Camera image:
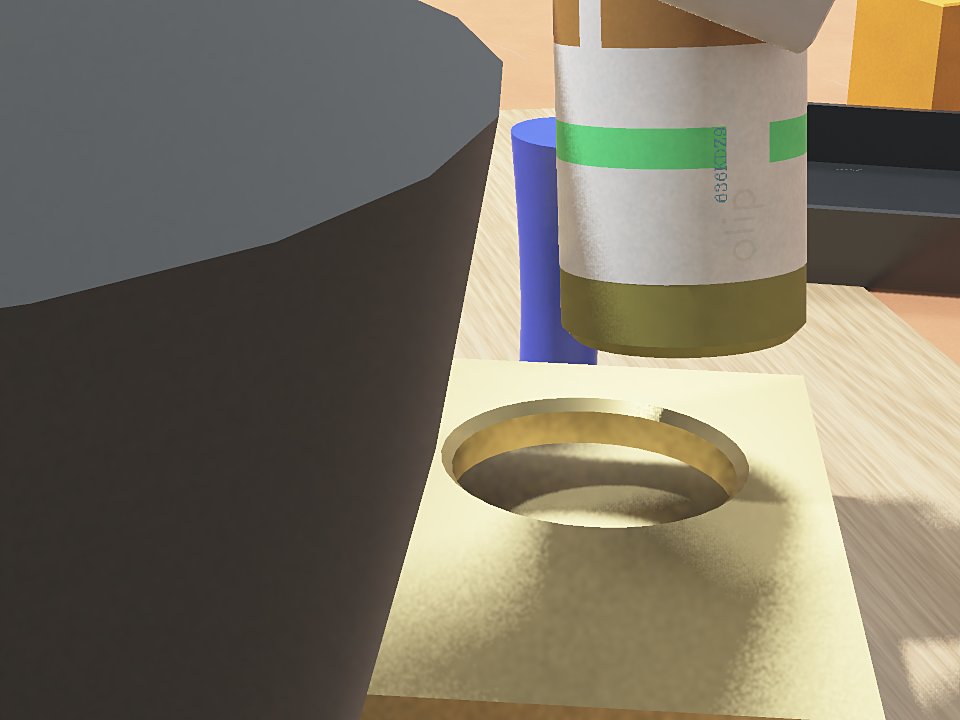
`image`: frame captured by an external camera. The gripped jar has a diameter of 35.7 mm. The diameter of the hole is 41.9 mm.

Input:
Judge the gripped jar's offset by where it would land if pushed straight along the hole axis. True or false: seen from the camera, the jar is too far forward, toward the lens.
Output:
False
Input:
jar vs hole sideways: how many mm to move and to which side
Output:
11.8 mm, left
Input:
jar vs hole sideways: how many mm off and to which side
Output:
11.8 mm, right
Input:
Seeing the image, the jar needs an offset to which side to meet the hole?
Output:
The left
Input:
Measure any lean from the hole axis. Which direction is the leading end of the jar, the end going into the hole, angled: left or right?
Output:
right
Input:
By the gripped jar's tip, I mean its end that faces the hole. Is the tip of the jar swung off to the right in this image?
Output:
Yes.
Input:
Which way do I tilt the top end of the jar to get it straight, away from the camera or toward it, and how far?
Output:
Toward the camera, 8.4 degrees
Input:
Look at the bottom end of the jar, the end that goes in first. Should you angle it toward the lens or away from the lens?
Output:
away
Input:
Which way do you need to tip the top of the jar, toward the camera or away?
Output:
toward
